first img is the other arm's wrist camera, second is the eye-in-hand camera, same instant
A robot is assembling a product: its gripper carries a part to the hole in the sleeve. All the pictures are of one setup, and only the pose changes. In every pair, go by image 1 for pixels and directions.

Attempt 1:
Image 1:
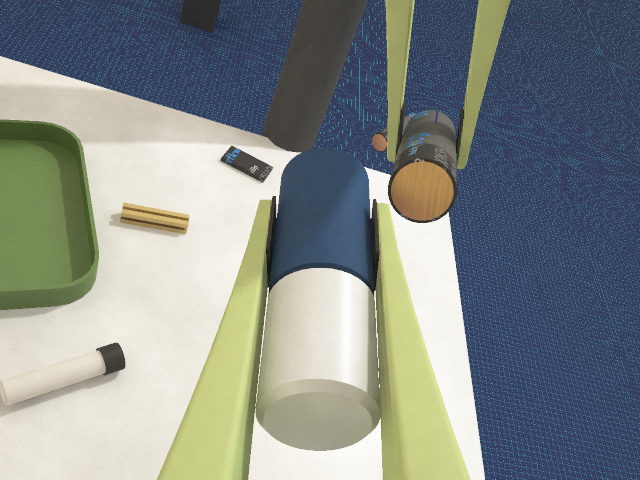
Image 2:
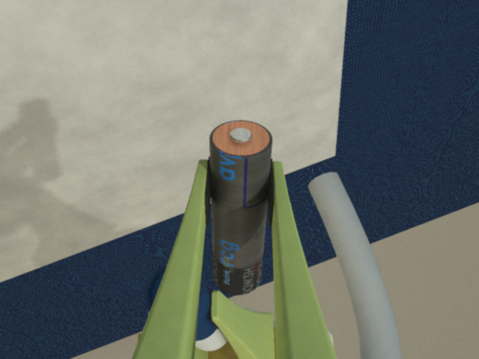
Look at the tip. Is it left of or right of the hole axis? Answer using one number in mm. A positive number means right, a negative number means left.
25.2
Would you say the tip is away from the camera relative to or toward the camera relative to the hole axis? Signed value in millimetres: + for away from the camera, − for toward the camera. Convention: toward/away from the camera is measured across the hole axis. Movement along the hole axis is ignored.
7.3
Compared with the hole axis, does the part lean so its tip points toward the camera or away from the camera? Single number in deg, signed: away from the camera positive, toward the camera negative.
-21
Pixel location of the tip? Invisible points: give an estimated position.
(421, 191)
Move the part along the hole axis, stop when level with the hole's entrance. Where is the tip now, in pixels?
(423, 199)
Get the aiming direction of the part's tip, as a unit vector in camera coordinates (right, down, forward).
[-0.18, 0.38, -0.91]

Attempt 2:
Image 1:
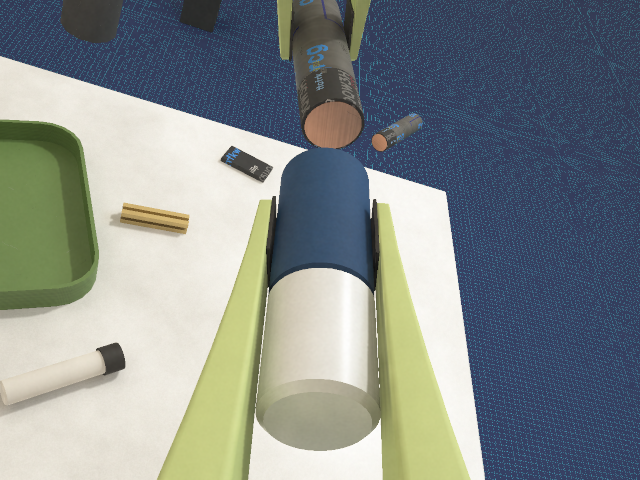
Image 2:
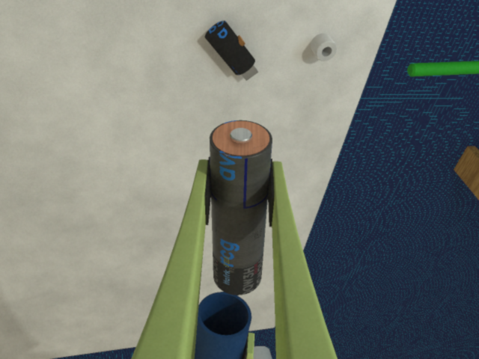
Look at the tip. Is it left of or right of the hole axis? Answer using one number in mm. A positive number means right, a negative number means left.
1.9
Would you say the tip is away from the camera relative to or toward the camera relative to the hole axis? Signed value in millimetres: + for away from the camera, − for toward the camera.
-0.9
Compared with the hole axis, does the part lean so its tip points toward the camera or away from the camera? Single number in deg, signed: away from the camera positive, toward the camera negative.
4
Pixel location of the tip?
(333, 125)
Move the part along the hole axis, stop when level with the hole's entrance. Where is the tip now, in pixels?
(332, 181)
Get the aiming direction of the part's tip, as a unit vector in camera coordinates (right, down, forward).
[0.09, 0.73, -0.68]
